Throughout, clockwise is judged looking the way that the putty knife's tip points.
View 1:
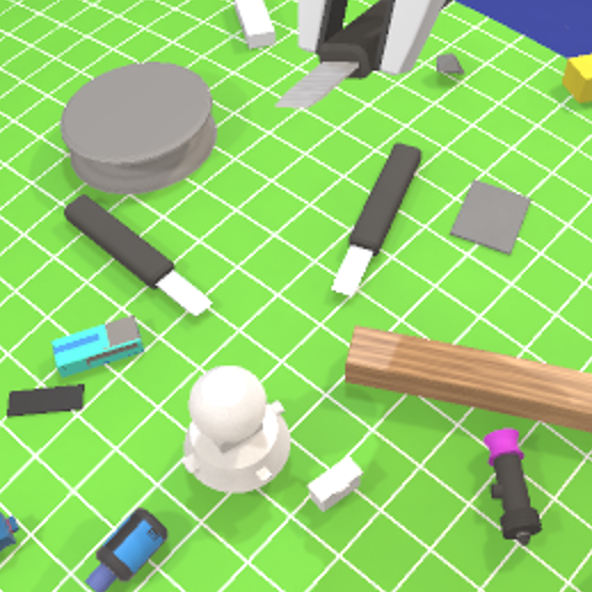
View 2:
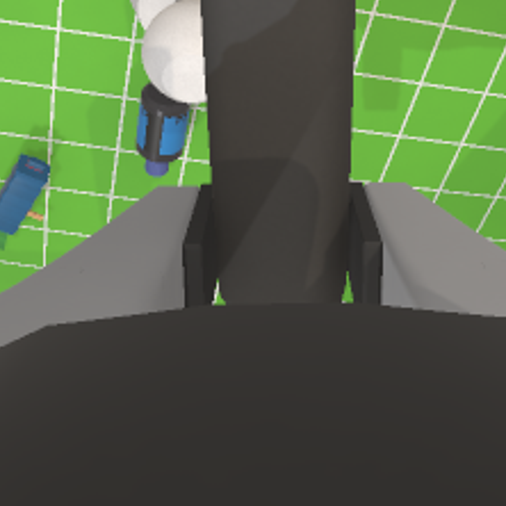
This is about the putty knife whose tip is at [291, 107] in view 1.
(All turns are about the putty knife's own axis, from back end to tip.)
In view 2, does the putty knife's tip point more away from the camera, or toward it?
Away
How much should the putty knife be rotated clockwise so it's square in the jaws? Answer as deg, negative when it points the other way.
-14
